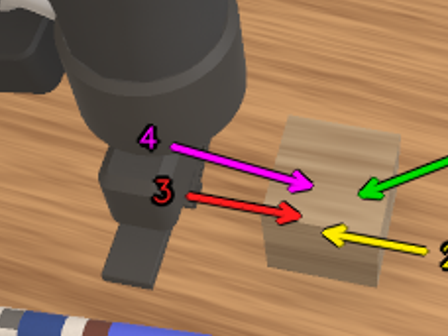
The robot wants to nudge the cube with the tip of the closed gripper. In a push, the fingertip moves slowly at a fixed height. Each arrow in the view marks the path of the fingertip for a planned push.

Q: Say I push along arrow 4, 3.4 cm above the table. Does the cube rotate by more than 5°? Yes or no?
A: No
